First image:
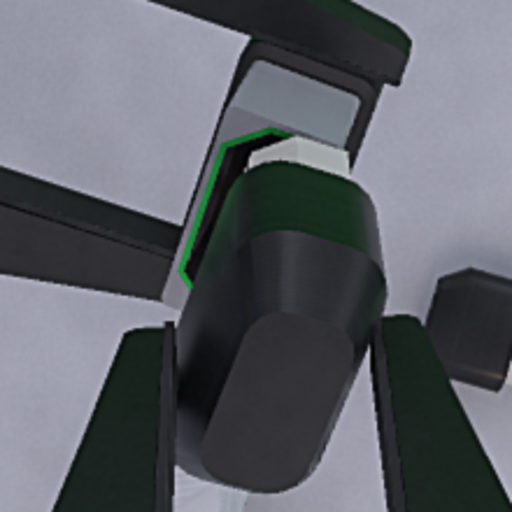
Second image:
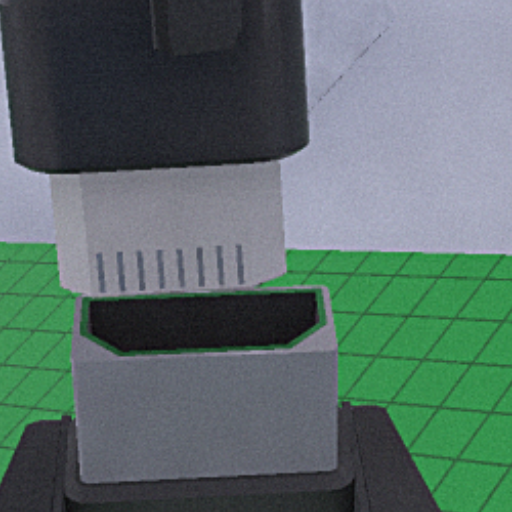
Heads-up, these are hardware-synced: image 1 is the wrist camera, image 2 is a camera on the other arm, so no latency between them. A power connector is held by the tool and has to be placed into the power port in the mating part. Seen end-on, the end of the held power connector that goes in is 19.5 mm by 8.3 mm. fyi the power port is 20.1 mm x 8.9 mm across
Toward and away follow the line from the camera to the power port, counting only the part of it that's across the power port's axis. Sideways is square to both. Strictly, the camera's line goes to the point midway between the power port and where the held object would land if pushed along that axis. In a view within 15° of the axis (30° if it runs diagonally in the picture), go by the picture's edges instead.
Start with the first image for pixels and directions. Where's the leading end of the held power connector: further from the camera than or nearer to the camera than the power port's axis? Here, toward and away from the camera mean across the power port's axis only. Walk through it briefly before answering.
The first image: tip at [269, 227], power port at [248, 226]
The second image: tip at [174, 279], power port at [204, 322]
Let g be the gap along the axis, d the offset away from the first image's camera, and s the offset to the right in the first image
s ≈ 1.8 mm
In the first image it looks -0.8 mm out along the axis: 0.46 g + 0.89 d - 0.01 s = -0.8
In the second image it looks 3.8 mm out along the axis: 0.86 g - 0.04 d + 0.51 s = 3.8
Solving: g = 3.2 mm, d = -2.5 mm
=> nearer
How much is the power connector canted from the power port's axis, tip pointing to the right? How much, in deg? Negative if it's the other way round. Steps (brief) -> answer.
Tip at [269, 227]
30 mm back along its center line: [276, 396]
If it were straight, that would be at [197, 383]
The difference has a component of 77.0 px to the right
At about 12.47 px/mm, that's 77.0 / 12.47 = 6.2 mm
Its tail end leans asin(6.2 / 30) = 12° that way, so its tip points to the left
=> -12
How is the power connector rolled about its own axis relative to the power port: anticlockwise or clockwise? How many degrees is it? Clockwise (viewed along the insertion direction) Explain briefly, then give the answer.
Across its tip, its midline runs from [227, 214] to [311, 239]
Matched to the power port, that would run from [226, 215] to [311, 238]
So it's rolled about 2° clockwise
=> clockwise, 2°
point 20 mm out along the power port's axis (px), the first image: [201, 323]
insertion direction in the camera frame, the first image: [0.07, -0.38, 0.92]
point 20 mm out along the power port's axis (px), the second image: [195, 112]
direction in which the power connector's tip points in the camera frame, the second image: [0.04, 0.95, 0.30]
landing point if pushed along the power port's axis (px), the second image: [176, 311]
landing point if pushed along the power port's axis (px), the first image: [276, 212]
